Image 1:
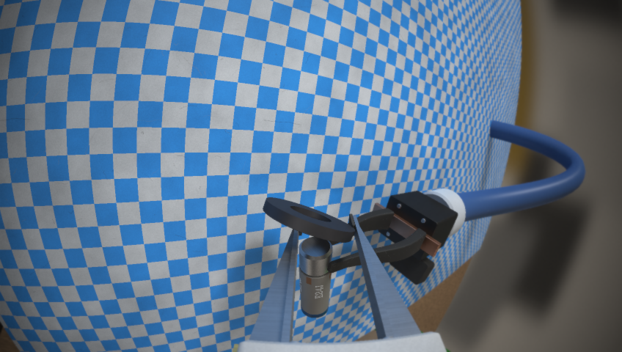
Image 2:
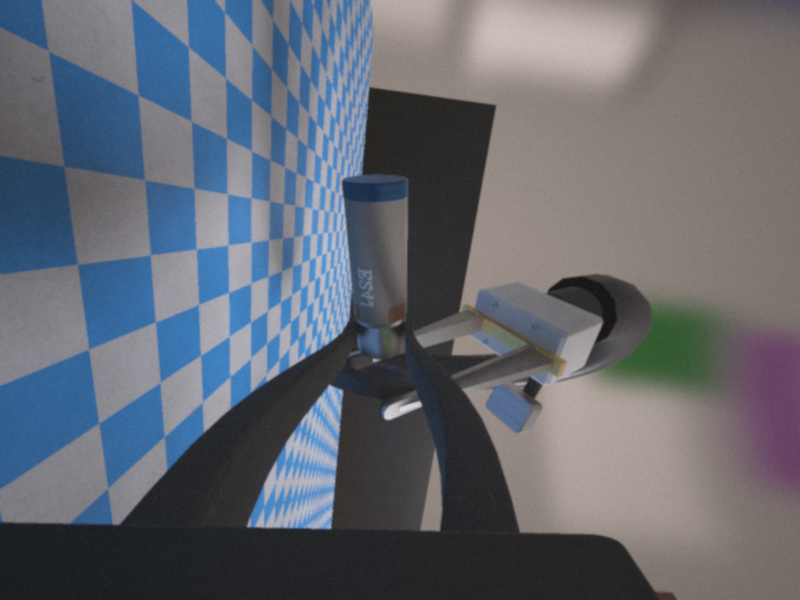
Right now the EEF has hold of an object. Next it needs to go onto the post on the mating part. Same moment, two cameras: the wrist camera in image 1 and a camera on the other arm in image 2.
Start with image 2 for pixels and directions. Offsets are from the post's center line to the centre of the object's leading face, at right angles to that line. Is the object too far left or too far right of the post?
left

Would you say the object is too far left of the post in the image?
Yes

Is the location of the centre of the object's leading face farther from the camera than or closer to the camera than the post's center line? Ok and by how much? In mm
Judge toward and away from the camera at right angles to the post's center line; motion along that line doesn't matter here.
5 mm farther

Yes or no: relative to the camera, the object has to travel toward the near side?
Yes

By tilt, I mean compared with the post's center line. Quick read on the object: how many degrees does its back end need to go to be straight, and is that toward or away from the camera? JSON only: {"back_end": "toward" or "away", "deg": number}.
{"back_end": "away", "deg": 32}

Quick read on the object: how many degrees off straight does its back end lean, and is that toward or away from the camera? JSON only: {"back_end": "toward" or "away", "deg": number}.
{"back_end": "toward", "deg": 32}

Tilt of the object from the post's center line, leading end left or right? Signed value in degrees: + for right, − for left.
14

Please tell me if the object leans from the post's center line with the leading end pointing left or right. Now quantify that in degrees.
14° right

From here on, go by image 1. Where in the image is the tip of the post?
(315, 246)

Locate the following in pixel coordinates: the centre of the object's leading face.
(307, 223)

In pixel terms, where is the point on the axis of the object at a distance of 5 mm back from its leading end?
(309, 217)

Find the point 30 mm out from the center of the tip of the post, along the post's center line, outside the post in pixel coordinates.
(316, 214)

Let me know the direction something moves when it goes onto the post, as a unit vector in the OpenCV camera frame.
[0.00, 0.88, 0.48]

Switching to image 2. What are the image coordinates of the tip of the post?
(382, 346)

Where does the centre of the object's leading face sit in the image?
(377, 370)

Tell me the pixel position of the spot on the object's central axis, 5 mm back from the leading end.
(376, 379)

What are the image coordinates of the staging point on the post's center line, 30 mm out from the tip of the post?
(383, 387)

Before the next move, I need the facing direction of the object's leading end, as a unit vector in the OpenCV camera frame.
[0.18, -0.98, 0.06]

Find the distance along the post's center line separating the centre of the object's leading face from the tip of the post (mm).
21

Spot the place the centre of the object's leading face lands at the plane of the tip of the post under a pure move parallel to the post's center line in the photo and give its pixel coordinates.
(375, 341)

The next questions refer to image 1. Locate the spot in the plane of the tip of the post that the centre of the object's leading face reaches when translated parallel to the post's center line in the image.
(307, 245)
